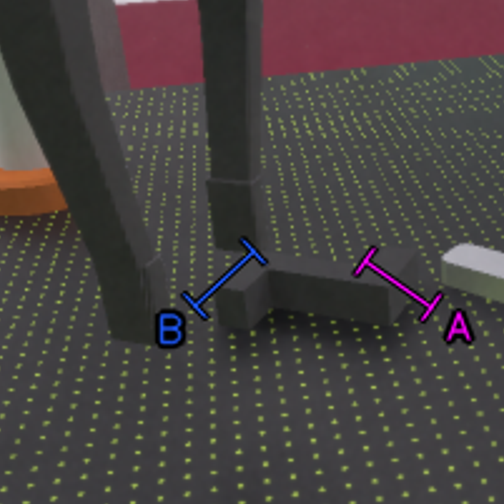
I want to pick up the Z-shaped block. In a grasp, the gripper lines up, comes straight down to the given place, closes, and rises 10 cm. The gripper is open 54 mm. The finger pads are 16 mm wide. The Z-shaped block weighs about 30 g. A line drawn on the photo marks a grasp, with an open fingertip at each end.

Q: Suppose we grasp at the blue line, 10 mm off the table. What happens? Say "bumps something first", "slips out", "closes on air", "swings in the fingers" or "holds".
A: slips out
